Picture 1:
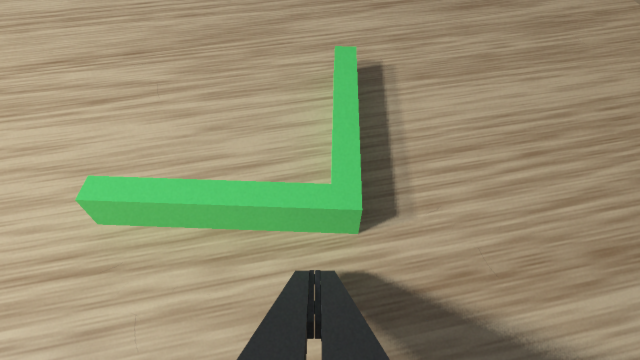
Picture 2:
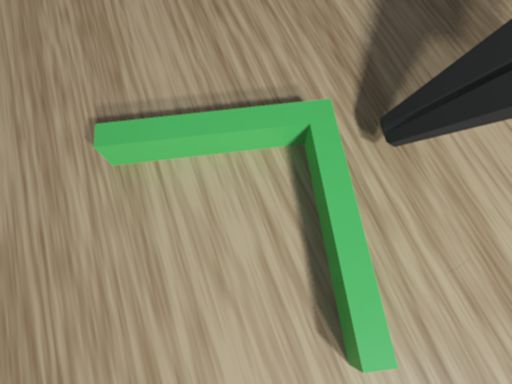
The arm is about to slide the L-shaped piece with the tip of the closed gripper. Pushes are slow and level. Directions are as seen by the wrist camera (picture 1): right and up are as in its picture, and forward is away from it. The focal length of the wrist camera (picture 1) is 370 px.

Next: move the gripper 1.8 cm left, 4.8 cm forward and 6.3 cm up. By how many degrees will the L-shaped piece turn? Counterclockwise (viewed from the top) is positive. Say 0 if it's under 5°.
0

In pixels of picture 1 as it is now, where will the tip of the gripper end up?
(283, 145)

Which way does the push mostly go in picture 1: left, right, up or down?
up

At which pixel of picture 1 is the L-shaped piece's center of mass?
(286, 160)

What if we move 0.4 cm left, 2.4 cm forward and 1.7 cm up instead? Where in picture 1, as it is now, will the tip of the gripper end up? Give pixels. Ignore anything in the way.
(308, 230)

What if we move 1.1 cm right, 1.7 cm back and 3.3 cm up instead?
(342, 204)
